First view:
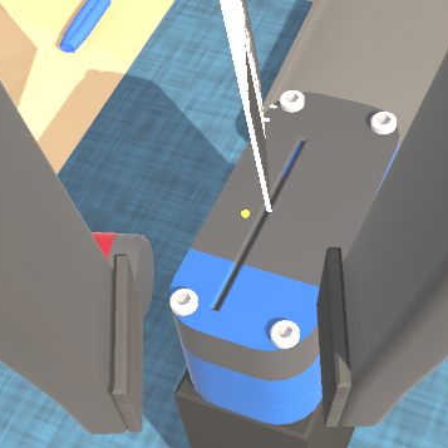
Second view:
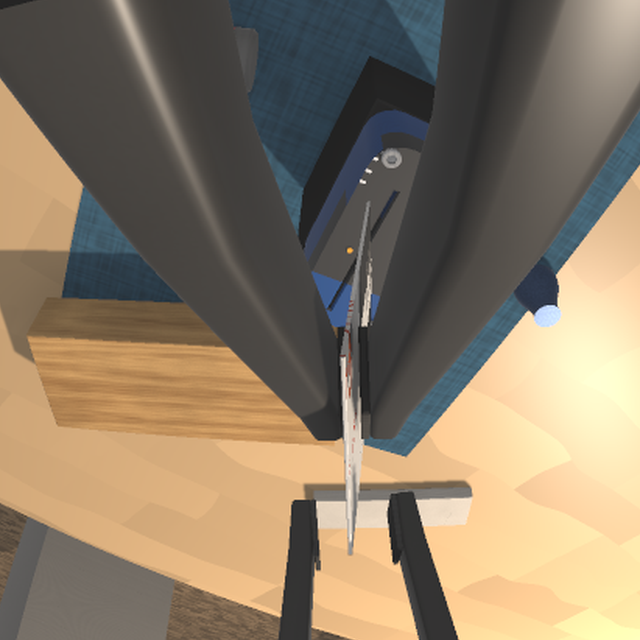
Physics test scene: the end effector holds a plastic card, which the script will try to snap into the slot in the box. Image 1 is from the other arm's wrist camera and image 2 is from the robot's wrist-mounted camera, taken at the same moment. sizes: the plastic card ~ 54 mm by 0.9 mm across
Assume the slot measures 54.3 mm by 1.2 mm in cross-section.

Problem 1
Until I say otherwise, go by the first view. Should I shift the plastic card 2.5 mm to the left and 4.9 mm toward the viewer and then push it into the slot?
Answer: Not yet. Tilt the plastic card's rear end 5° to the right and 10° toward the viewer, pivoting on its tip. Roll it 27° clockwise, as seen from its rear end. Then make that move, and guide it straight in.
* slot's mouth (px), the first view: (261, 218)
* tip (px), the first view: (262, 131)
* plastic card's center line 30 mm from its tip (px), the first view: (237, 12)
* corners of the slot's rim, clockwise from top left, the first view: (298, 141), (303, 142), (219, 304), (214, 303)
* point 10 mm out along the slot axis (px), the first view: (258, 191)
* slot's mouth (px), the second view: (360, 254)
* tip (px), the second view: (369, 282)
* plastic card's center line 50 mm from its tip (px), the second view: (359, 370)
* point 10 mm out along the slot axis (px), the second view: (361, 269)
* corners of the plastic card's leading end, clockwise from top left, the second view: (367, 205), (370, 205), (371, 351), (369, 351)
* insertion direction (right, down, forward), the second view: [-0.01, -0.68, 0.74]
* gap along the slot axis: 24.5 mm
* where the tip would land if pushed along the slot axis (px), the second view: (367, 242)
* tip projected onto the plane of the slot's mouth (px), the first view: (269, 201)
